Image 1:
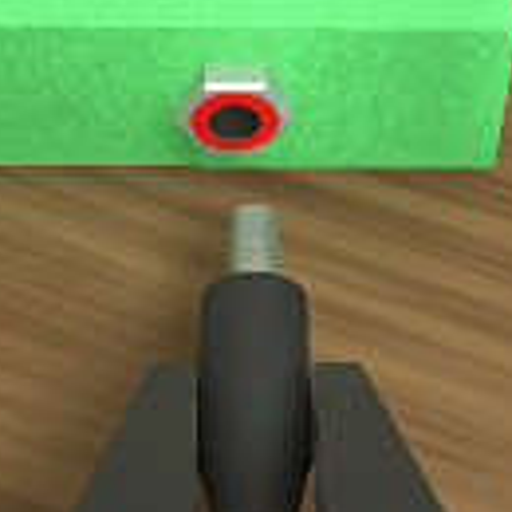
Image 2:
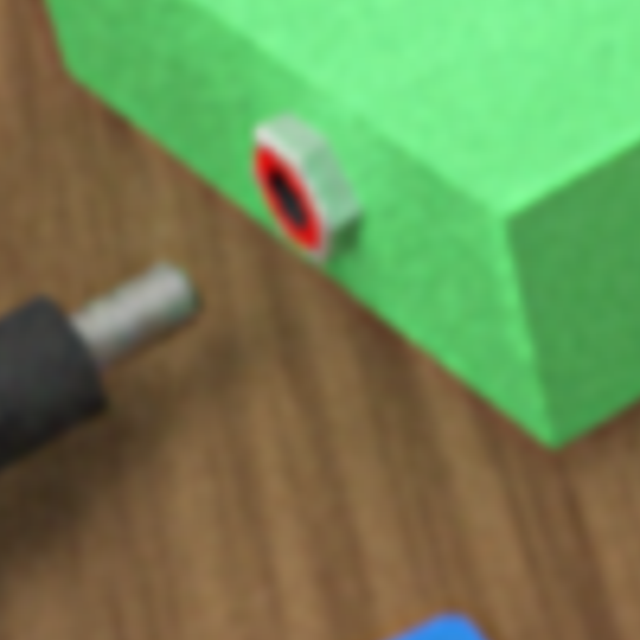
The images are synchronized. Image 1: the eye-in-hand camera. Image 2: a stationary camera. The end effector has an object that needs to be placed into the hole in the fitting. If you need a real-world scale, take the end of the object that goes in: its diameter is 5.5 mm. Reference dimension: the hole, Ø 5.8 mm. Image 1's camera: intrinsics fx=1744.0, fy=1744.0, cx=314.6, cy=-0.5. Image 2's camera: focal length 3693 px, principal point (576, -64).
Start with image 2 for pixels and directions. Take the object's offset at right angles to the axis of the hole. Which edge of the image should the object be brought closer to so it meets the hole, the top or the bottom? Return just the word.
top
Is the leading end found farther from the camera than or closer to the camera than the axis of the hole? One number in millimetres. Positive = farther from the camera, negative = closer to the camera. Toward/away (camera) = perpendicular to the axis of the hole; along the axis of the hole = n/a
-0.6
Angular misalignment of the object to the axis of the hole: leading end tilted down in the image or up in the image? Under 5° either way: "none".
none
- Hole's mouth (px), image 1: (234, 122)
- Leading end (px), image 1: (253, 214)
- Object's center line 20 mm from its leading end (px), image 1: (254, 381)
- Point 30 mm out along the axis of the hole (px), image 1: (233, 360)
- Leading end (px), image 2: (188, 289)
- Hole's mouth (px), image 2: (287, 199)
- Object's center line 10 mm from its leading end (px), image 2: (81, 348)
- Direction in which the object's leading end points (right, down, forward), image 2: [0.80, -0.43, 0.43]
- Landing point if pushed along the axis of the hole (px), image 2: (304, 224)
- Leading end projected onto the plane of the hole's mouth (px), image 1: (253, 131)
